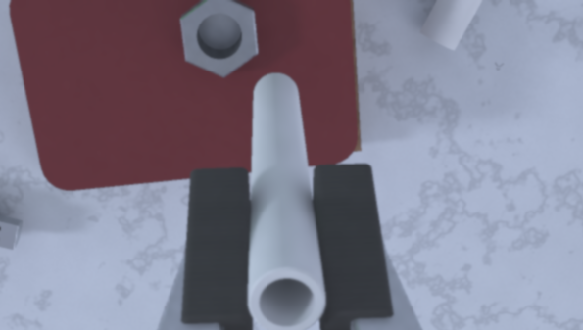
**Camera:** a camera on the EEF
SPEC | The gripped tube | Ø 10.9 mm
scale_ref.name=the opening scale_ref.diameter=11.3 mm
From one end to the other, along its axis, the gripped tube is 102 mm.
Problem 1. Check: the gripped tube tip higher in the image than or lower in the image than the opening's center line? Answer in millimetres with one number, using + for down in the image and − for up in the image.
12.9
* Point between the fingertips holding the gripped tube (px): (281, 200)
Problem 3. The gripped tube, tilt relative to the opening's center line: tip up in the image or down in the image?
Up
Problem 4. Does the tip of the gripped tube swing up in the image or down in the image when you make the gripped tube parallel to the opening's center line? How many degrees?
2.8° down
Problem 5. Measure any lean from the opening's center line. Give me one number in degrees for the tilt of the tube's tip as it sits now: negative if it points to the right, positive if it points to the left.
-1.8°
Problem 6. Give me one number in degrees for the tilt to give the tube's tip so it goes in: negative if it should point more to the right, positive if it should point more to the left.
+1.8°
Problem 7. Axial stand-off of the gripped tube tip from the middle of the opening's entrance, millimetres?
Can't tell exactly from nearly end-on: about 2 to 25 mm. A side view would settle it.
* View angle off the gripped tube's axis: 16.6°
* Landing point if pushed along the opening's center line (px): (274, 87)
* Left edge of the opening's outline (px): (196, 36)
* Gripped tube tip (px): (275, 95)
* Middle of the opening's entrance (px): (219, 36)
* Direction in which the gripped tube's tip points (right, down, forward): [0.01, -0.43, 0.90]
